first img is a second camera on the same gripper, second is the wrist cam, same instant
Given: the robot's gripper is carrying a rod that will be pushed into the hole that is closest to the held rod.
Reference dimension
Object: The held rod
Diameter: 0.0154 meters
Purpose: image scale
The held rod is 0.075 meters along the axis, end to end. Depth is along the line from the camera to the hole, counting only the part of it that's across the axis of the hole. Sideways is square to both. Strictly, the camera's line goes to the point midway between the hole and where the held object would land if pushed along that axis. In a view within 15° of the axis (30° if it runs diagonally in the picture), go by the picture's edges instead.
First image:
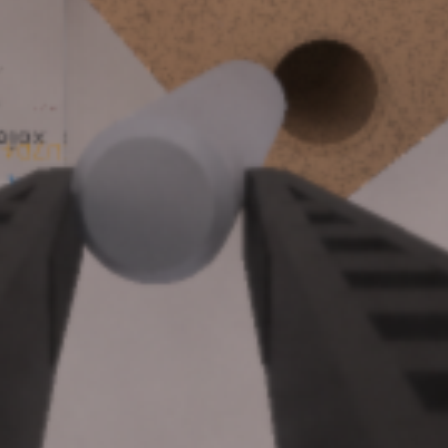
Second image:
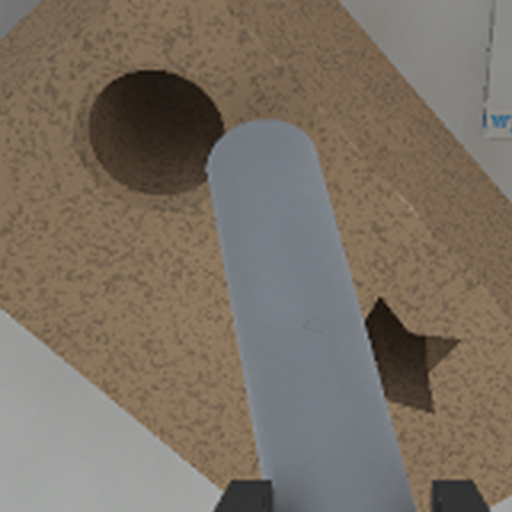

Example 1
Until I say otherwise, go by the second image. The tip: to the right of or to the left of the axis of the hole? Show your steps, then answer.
Tip at (261, 159), hole at (155, 140)
Gap along the axis ≈ 5.7 mm
Pushed straight in, it lands at (263, 140)
Its miss has a component of 105.8 px right
Scale that way ≈ 7.11 px/mm
Offset = 105.8 / 7.11 = 14.9 mm
=> right
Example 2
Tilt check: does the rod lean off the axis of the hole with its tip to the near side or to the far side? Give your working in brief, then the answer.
Tip at (261, 159)
50 mm back along its center line: (321, 424)
If it were straight, that would be at (235, 375)
The difference has a component of 40.3 px to the far side
At about 7.17 px/mm, that's 40.3 / 7.17 = 5.6 mm
Its back end leans asin(5.6 / 50) = 6° that way, so its tip points to the near side
=> near side
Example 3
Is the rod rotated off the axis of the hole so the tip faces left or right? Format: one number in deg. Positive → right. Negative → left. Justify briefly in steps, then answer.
Tip at (261, 159)
50 mm back along its center line: (321, 424)
If it were straight, that would be at (235, 375)
The difference has a component of 98.4 px right
At about 9.04 px/mm, that's 98.4 / 9.04 = 10.9 mm
Its back end leans asin(10.9 / 50) = 13° that way, so its tip points left
=> -13
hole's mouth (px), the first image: (324, 95)
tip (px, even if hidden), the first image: (240, 104)
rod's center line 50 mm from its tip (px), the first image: (193, 154)
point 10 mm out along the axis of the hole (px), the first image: (334, 111)
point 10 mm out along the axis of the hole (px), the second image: (146, 173)
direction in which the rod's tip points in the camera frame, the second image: [-0.18, -0.73, 0.66]
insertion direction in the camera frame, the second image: [0.00, -0.63, 0.78]
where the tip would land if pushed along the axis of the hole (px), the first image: (238, 95)
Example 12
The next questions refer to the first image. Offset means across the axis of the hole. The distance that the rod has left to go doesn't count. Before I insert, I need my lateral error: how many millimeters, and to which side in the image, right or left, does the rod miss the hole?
14.0 mm, left
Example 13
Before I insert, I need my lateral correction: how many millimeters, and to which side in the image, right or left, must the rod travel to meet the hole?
14.0 mm, right
